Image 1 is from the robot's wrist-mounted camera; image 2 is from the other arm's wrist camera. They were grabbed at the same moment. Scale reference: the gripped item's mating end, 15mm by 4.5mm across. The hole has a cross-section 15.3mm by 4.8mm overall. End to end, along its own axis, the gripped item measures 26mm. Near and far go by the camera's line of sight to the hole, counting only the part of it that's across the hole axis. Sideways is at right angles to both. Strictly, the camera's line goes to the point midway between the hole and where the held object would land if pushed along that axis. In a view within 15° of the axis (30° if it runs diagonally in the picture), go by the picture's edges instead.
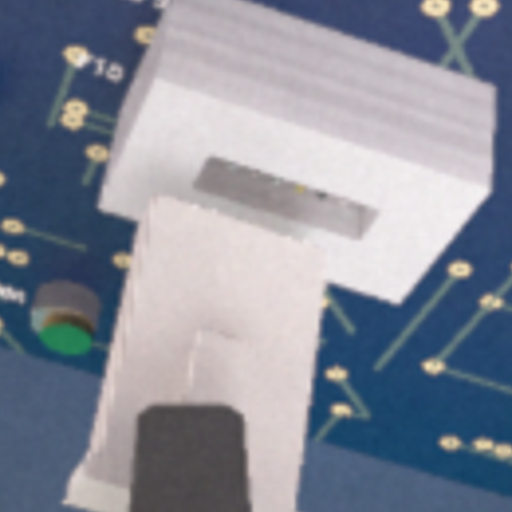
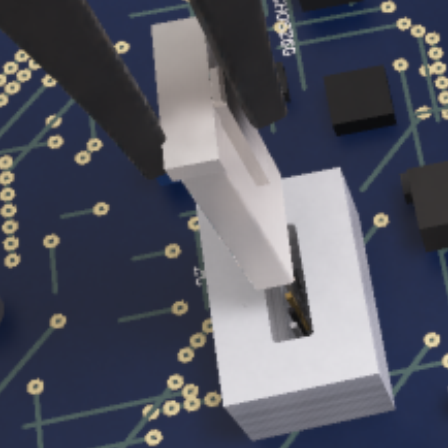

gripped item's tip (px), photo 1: (234, 233)
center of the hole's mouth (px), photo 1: (286, 199)
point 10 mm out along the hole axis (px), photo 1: (272, 296)
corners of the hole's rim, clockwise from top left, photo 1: (208, 153), (383, 210), (360, 242), (190, 187)
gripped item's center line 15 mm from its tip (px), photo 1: (206, 393)
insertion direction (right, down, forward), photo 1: [0.15, -0.81, 0.57]
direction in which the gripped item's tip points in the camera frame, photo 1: [0.16, -0.82, 0.55]
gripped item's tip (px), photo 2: (268, 231)
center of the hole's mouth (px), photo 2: (284, 282)
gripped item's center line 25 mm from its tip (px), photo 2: (187, 95)
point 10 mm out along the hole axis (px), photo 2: (260, 238)
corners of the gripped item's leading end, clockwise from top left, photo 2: (242, 179), (280, 172), (295, 284), (255, 291)
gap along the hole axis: 5.2 mm
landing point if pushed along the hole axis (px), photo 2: (280, 253)
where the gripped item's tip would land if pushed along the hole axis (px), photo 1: (243, 184)
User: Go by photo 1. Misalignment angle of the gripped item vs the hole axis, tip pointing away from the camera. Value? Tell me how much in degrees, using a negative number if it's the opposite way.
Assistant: -2
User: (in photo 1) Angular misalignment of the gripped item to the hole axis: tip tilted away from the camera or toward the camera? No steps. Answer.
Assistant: toward
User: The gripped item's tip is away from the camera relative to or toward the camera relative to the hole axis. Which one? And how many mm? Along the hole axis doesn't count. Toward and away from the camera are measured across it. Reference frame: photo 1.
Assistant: toward, 1.1 mm
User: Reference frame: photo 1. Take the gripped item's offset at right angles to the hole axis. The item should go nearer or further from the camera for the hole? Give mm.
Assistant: Further, 1.1 mm.
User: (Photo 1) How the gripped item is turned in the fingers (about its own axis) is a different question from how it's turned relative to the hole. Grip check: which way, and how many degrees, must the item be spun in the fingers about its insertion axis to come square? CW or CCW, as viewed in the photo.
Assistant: CCW 19°
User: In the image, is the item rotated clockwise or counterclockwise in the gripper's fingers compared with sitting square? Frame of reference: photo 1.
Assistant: clockwise
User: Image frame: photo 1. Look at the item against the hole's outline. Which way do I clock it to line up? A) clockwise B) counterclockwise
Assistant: B
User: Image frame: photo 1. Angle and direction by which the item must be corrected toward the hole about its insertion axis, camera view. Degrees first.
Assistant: 2° counterclockwise
